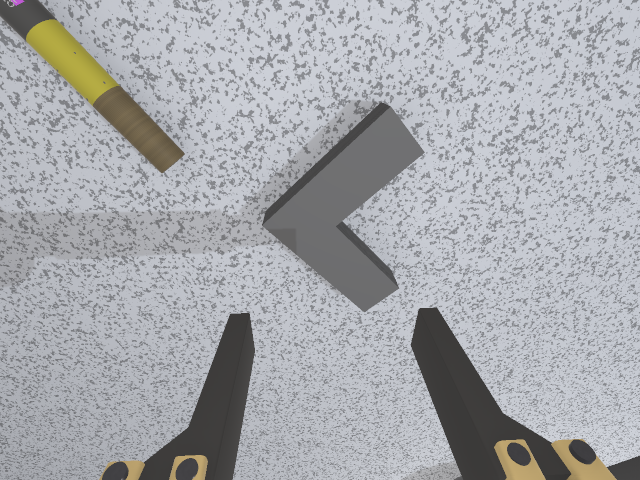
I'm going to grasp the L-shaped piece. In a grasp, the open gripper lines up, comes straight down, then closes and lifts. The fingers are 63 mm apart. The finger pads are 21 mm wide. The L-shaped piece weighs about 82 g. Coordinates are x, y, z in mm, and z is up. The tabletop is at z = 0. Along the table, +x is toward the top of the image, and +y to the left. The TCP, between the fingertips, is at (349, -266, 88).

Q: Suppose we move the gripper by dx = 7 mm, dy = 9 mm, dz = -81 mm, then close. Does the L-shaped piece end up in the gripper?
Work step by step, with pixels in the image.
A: Open fingertips: (255, 223) and (358, 221)
Their height above the table: 7 mm
Way in: clear.
The fingers overlap it by 13 mm from their tips.
Width at the pads: 52 mm
Once gripped, the pads press on it about 20° from head-on.
Weight: about 82 g
Center of mass: (342, 220), 19 mm horizontally from the middle of where it's gripped
The pads can hold that.
Answer: Yes

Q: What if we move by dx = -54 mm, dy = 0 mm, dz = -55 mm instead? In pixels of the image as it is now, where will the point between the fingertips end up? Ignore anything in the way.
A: (324, 325)

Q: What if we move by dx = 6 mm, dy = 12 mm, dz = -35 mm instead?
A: (303, 266)
